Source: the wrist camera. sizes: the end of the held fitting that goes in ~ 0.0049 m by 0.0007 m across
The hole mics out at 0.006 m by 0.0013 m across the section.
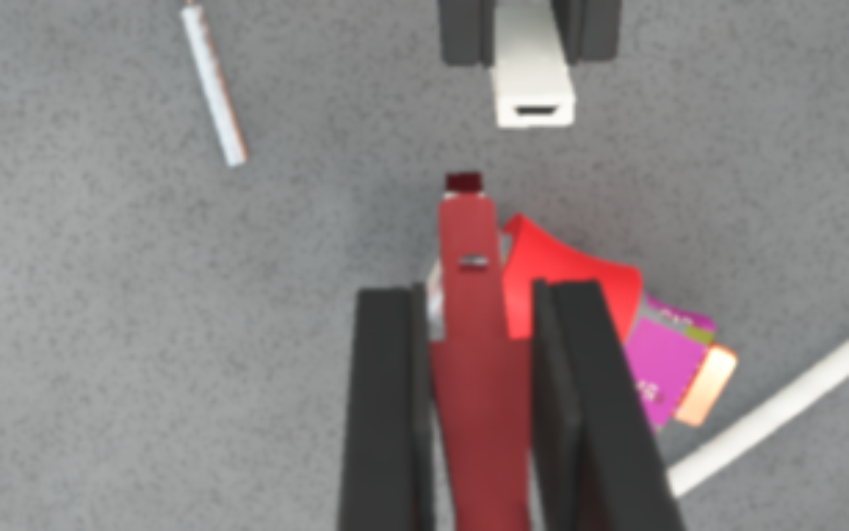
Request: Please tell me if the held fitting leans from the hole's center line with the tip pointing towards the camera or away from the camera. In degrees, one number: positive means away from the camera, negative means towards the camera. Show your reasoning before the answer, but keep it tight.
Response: If it were straight, the held fitting would be seen about 39° from end-on
It's seen about 35° from end-on
Its back end leans 39 - 35 = 4° towards the camera, so its tip points away from the camera
Final answer: +4
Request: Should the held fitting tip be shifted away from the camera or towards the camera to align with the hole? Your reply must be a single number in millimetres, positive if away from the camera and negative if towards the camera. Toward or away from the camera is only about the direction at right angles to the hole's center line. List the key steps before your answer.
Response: Tip at [463, 173], hole at [536, 110]
Gap along the axis ≈ 4.4 mm
Pushed straight in, it lands at [461, 153]
Its miss has a component of 32.0 px away from the camera
Scale that way ≈ 6.05 px/mm
Offset = 32.0 / 6.05 = 5.3 mm
Final answer: -5.3
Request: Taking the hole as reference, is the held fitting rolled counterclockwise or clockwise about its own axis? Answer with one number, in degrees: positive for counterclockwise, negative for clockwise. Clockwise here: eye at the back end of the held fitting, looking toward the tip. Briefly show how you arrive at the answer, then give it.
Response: Across its tip, its midline runs from [447, 174] to [478, 173]
Matched to the hole, that would run from [447, 174] to [478, 173]
So it's rolled about 0°
Final answer: 0
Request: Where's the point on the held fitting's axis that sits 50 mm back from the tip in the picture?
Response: [488, 477]
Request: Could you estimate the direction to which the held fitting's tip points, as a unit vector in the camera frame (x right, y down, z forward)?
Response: [-0.01, -0.51, 0.86]
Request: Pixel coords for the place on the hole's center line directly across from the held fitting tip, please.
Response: [539, 130]
